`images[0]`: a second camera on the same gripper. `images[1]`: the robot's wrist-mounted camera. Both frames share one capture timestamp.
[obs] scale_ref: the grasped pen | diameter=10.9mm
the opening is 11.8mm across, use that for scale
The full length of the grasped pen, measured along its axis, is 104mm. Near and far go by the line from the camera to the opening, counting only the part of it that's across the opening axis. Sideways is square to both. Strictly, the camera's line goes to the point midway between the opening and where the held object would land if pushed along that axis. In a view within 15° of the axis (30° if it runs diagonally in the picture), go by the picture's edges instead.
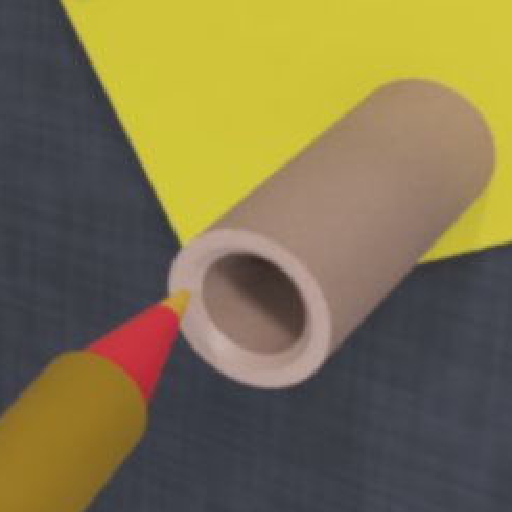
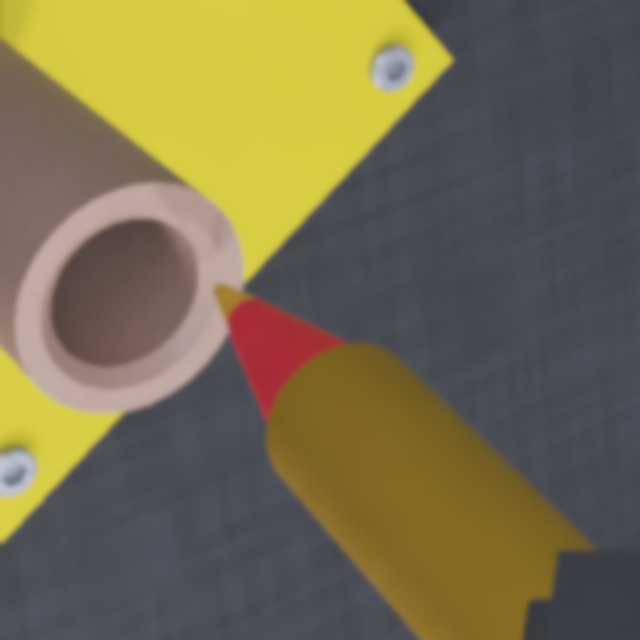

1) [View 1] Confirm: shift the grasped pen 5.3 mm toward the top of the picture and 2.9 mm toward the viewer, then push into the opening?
No. That move goes the wrong way. Swing the grasped pen's back end 5° toward the top of the picture, pivoting on its leading end. Move the grasped pen 5.3 mm toward the bottom of the picture and 2.9 mm toward the viewer. Then slide it straight in.
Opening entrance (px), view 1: (247, 308)
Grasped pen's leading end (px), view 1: (186, 293)
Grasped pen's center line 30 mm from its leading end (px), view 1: (58, 443)
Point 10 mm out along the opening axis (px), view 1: (202, 350)
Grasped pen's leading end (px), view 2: (220, 289)
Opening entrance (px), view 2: (133, 298)
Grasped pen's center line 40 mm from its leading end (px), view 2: (459, 542)
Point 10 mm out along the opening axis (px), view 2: (193, 353)
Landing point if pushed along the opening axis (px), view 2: (208, 279)
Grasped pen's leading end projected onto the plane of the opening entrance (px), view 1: (195, 285)

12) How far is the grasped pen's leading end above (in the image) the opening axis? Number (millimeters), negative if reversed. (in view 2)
4.6

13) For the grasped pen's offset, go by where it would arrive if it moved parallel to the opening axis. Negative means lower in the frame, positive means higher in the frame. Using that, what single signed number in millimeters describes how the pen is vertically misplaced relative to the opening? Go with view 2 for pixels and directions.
+4.6 mm

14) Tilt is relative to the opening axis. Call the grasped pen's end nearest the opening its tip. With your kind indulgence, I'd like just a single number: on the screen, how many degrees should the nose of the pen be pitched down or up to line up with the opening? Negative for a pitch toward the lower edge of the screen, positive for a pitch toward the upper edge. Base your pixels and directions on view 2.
-4°

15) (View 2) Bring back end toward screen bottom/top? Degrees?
Toward screen top, 4°
